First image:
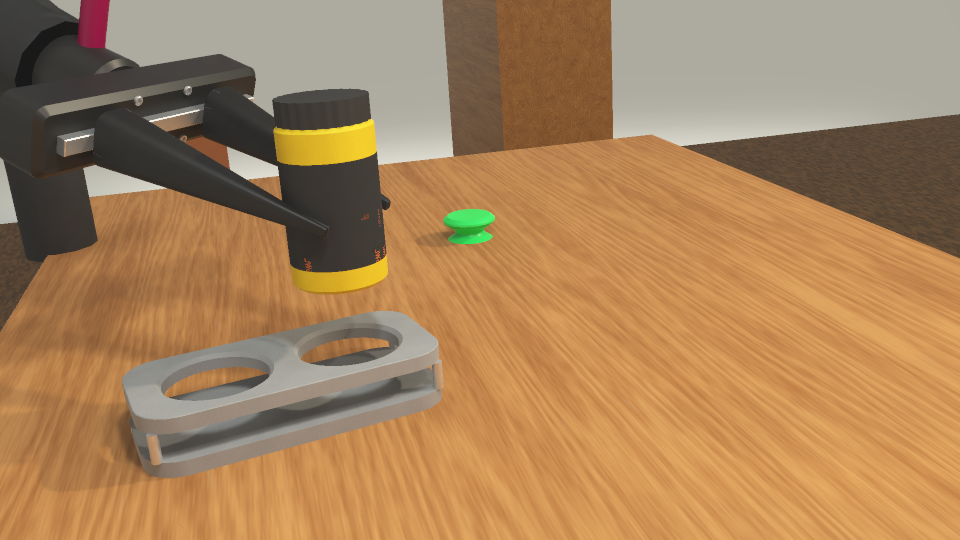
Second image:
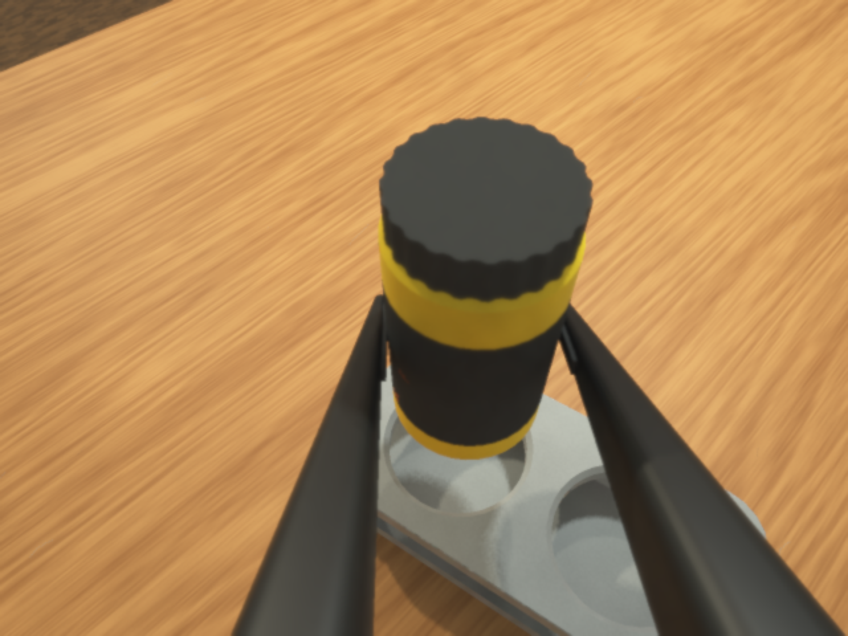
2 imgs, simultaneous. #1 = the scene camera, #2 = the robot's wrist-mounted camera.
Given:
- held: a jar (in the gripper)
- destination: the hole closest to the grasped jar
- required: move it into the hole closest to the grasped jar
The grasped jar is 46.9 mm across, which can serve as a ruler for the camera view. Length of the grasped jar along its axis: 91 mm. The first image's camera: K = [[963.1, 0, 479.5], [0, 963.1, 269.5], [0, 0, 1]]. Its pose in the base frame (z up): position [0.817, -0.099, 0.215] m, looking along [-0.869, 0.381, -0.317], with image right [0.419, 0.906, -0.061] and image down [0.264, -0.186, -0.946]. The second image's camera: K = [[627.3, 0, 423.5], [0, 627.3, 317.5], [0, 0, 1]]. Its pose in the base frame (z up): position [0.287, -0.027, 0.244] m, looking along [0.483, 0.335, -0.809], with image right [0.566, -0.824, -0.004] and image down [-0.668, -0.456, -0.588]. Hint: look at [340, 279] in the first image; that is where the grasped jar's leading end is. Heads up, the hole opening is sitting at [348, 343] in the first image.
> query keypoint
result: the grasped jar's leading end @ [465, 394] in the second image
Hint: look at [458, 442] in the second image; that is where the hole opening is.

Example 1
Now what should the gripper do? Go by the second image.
It's lined up and straight, so guide it straight in.
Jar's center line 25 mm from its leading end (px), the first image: [335, 231]
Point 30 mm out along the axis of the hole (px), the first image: [342, 287]
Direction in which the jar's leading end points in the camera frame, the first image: [0.06, 0.95, 0.31]
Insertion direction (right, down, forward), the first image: [0.06, 0.95, 0.32]
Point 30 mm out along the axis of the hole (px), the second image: [461, 403]
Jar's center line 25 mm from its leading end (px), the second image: [469, 353]
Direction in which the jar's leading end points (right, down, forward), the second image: [0.01, 0.59, 0.81]
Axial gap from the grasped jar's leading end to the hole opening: 34.6 mm
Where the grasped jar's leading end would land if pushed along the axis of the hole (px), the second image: [461, 440]
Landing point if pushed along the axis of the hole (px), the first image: [348, 344]
